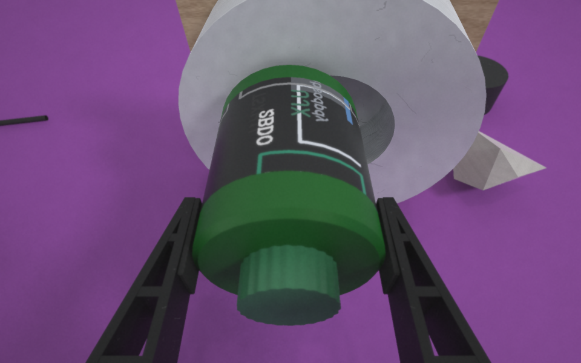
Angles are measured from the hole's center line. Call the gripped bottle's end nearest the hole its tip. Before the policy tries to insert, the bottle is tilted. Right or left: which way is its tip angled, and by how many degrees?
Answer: Left, 5 degrees

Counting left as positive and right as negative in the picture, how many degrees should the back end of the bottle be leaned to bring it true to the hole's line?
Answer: 5°

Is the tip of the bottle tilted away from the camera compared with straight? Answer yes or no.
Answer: yes

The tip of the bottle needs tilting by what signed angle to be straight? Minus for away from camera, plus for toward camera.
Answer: +2°

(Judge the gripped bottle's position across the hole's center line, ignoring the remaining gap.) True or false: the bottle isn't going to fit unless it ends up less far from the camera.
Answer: False

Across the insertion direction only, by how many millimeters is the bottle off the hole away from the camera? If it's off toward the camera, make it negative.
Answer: -7.8 mm

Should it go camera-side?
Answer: No.

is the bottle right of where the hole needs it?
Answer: no

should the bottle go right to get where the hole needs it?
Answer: yes

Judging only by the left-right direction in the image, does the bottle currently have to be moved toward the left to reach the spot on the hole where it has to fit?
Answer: No
